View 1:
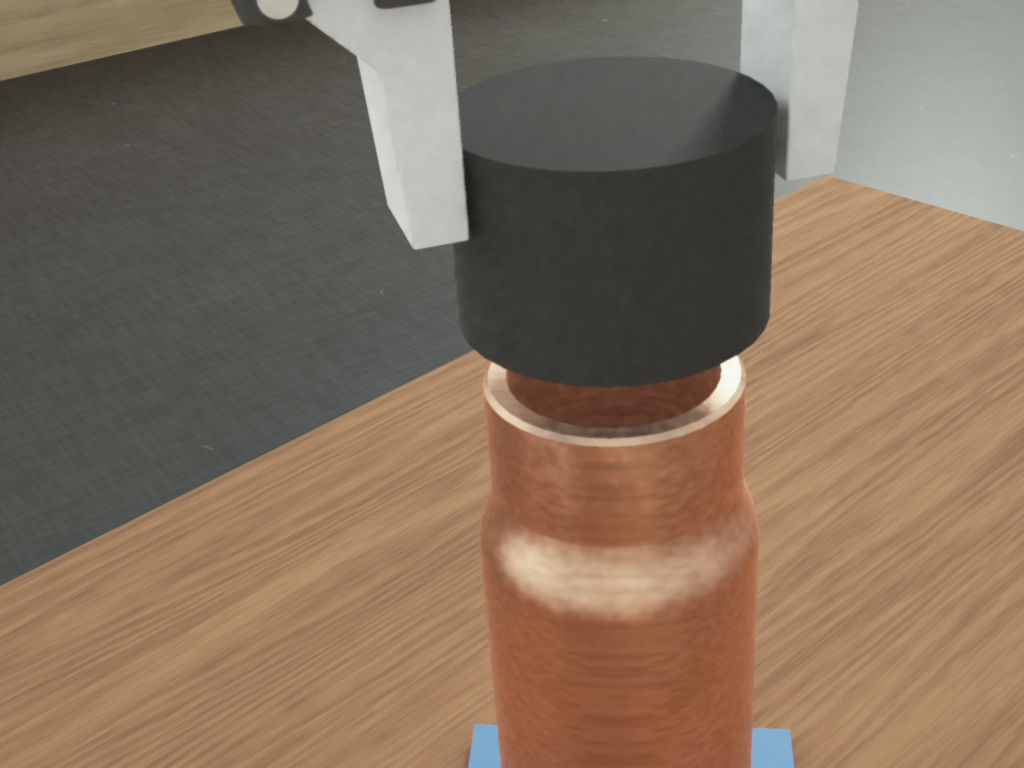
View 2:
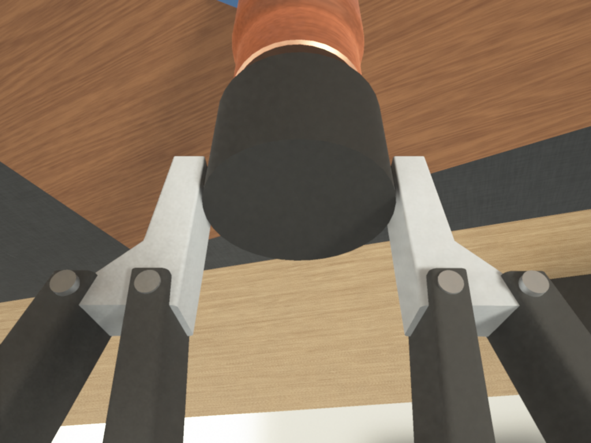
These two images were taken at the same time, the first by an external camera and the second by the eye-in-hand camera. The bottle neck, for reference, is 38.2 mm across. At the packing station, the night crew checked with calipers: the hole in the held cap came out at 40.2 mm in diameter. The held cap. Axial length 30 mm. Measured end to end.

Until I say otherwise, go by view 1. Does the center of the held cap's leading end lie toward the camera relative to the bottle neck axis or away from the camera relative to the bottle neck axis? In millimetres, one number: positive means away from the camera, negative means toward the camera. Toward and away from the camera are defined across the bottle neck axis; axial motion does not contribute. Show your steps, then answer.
View 1: leading end at (613, 309), bottle neck at (613, 370)
View 2: leading end at (298, 125), bottle neck at (297, 103)
Let g be the gap along the axis, d the offset away from view 1's camera, and s the offset to the right in view 1
s ≈ 0.2 mm
In view 1 it looks 8.7 mm out along the axis: 0.87 g + 0.5 d = 8.7
In view 2 it looks 5.8 mm out along the axis: 0.61 g - 0.75 d + 0.27 s = 5.8
Solving: g = 9.8 mm, d = 0.3 mm
=> 0.3
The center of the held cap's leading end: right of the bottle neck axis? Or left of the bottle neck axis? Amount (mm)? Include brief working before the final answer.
Leading end at (613, 309), bottle neck at (613, 370)
Gap along the axis ≈ 9.8 mm
Pushed straight on, it lands at (614, 369)
Its miss has a component of 1.6 px right
Scale that way ≈ 6.89 px/mm
Offset = 1.6 / 6.89 = 0.2 mm
=> right, 0.2 mm
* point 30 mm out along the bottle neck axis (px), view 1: (607, 177)
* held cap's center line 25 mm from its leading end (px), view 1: (608, 142)
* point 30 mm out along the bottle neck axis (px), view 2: (297, 180)
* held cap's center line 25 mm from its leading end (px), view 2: (298, 195)
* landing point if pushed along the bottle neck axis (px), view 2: (299, 102)
